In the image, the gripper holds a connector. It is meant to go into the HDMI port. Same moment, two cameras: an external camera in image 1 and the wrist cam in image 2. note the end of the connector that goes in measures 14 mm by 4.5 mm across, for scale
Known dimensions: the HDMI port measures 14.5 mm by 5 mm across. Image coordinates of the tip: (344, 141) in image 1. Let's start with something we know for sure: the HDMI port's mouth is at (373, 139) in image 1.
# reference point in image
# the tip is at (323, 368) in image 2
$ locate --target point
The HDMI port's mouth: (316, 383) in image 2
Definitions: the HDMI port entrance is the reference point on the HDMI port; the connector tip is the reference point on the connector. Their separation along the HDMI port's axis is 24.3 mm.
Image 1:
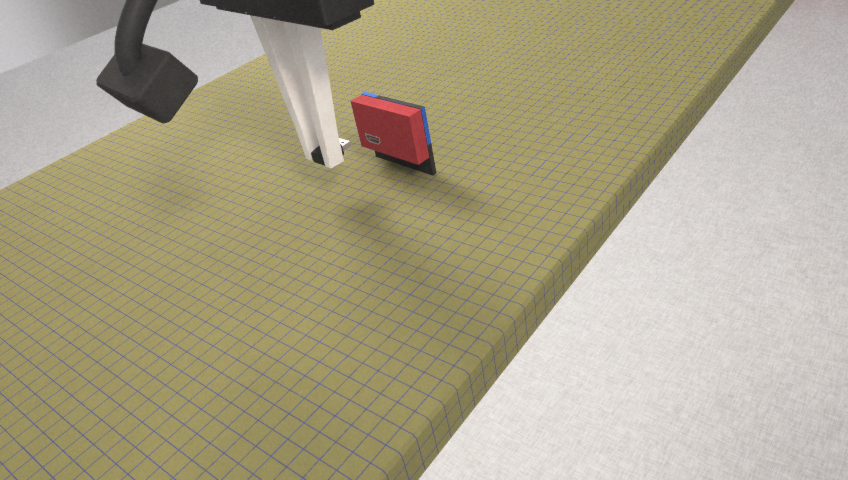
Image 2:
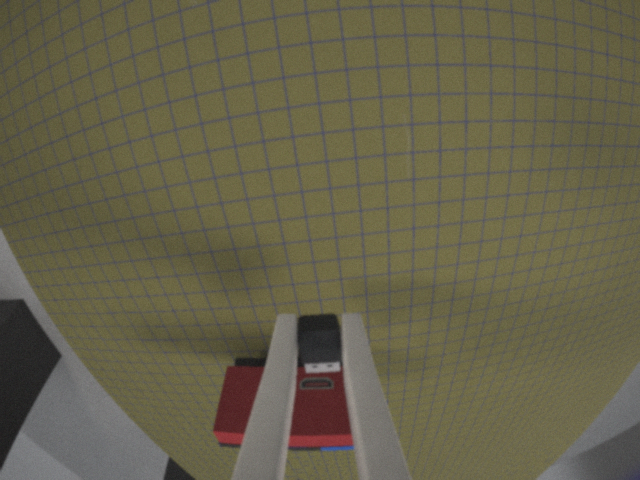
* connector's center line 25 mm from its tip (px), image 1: (320, 157)
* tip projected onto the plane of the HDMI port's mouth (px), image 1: (367, 127)
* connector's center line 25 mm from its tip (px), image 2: (318, 327)
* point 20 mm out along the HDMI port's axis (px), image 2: (314, 358)

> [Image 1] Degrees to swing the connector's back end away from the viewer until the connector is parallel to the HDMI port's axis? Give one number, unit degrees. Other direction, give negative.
2

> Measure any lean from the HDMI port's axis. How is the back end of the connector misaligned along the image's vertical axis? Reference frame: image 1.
Tilted down

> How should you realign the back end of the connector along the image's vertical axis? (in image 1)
Tilt it up
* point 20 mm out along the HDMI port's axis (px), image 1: (354, 150)
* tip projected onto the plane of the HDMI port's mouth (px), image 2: (324, 398)

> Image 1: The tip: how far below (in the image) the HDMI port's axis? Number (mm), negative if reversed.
-10

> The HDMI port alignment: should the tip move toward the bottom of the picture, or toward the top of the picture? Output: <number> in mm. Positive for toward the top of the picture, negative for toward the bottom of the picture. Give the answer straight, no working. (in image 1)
-10
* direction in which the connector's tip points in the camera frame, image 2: [0.08, 0.87, 0.49]
